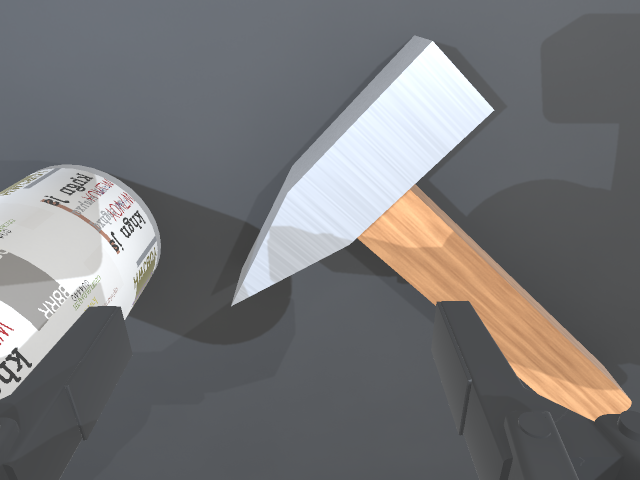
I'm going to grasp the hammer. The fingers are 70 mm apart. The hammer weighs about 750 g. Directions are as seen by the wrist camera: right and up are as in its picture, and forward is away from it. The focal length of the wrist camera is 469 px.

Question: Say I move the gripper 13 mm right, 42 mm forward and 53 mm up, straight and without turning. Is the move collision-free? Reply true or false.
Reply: true

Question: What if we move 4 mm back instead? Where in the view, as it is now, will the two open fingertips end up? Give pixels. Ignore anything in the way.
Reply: (120, 334) and (437, 329)

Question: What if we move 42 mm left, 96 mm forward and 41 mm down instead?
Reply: (120, 383) and (281, 381)
